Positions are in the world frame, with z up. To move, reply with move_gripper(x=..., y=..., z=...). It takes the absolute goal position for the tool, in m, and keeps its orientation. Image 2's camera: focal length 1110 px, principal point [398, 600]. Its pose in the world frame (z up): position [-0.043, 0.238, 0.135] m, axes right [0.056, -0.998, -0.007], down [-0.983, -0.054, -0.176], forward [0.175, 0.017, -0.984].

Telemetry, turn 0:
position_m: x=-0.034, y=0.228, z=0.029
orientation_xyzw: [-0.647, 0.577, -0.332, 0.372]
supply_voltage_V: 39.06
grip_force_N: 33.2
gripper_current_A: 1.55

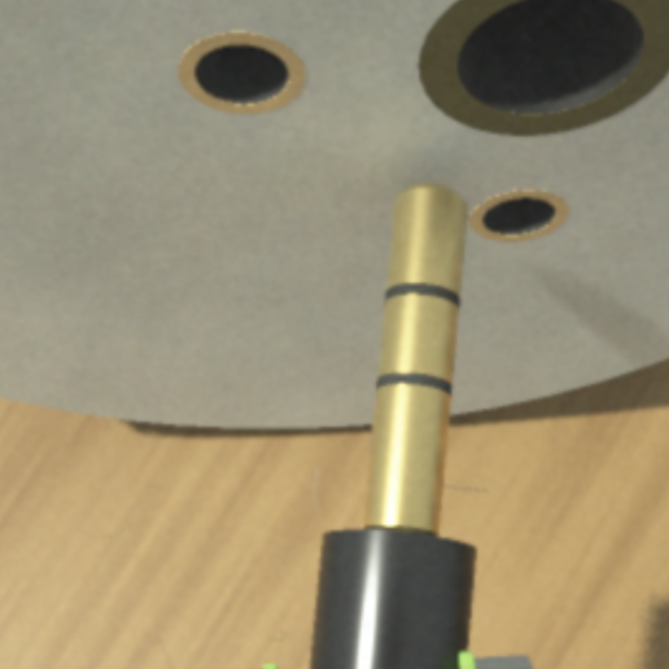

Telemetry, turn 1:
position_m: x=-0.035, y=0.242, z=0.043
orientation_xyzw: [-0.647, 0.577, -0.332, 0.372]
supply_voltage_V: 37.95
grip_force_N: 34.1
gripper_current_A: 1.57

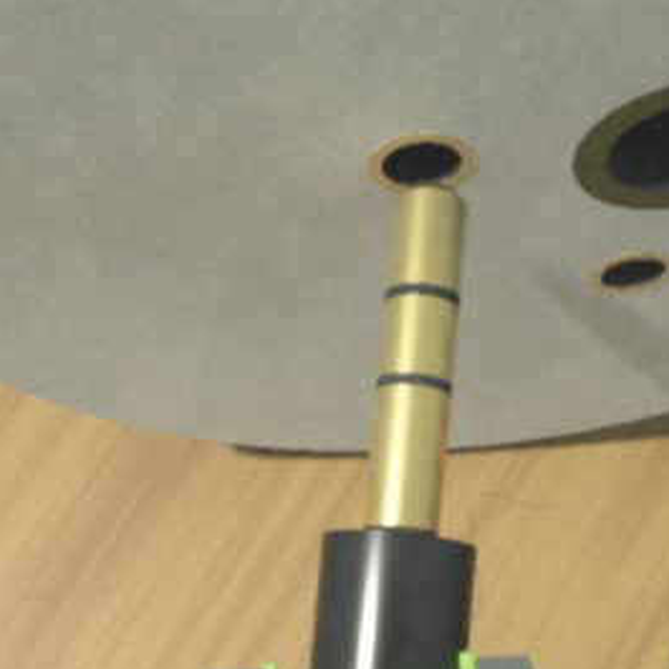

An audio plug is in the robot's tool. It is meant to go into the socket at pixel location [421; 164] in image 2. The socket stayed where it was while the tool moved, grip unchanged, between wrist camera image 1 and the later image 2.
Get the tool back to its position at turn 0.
move_gripper(x=-0.034, y=0.228, z=0.029)
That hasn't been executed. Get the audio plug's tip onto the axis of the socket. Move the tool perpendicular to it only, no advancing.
move_gripper(x=-0.035, y=0.243, z=0.044)
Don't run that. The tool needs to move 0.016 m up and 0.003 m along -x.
move_gripper(x=-0.038, y=0.242, z=0.059)
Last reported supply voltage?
37.95 V
